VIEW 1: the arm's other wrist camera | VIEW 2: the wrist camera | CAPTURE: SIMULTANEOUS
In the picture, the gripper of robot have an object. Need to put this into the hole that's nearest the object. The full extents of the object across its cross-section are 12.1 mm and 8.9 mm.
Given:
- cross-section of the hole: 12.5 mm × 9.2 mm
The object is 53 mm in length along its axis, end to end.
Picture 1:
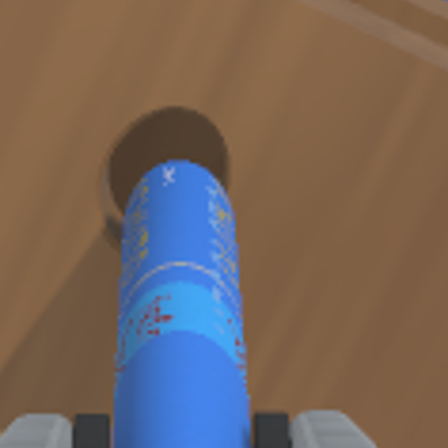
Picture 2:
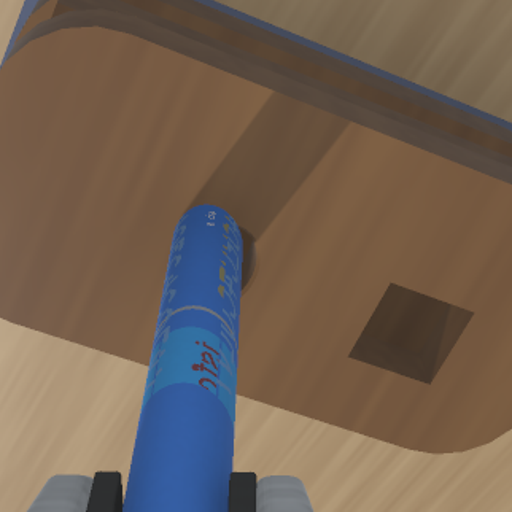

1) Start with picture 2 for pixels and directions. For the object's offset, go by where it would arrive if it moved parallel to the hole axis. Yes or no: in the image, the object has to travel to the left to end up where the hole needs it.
No
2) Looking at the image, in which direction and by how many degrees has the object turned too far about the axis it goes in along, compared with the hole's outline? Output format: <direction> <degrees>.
counterclockwise 25
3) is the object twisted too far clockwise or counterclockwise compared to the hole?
counterclockwise
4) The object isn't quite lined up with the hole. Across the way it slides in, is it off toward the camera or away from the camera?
toward
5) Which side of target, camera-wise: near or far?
Near.
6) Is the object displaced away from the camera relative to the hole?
No
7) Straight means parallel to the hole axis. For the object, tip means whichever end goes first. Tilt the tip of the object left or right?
Left
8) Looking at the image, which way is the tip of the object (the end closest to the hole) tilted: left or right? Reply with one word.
right
